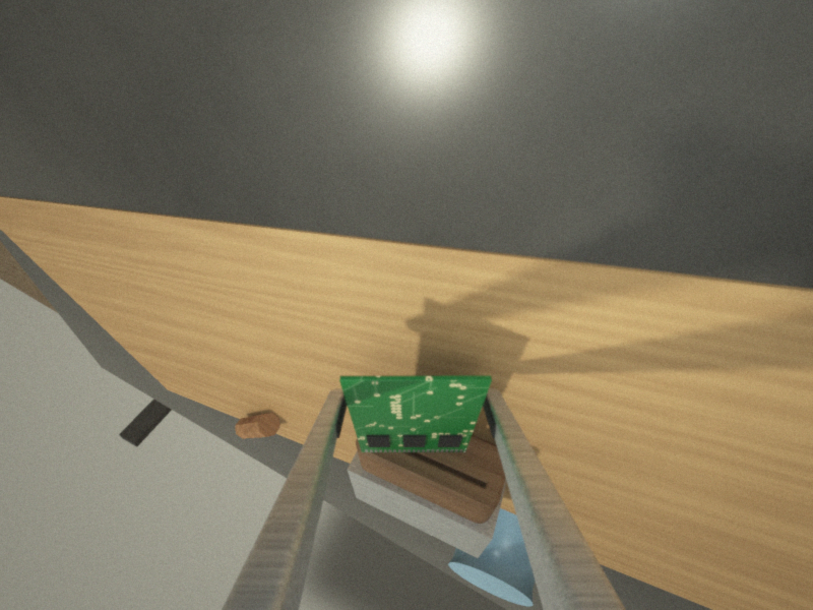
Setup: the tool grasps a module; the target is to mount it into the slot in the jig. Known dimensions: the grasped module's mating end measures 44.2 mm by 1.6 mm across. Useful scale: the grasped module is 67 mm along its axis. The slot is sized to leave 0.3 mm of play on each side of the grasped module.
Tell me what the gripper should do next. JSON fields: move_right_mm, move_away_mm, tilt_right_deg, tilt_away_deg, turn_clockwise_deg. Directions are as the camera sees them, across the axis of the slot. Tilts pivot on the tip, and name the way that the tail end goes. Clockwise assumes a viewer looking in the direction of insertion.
{"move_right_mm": 9.1, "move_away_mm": -3.7, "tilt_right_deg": 0, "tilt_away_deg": 4, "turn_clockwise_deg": 24}

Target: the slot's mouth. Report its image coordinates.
(433, 462)

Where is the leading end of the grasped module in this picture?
(413, 450)

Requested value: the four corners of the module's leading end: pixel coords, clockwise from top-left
(362, 448), (464, 448), (464, 452), (362, 452)

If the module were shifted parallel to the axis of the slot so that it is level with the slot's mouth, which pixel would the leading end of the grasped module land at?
(413, 451)

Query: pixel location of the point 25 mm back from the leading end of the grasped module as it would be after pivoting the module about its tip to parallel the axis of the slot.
(414, 424)
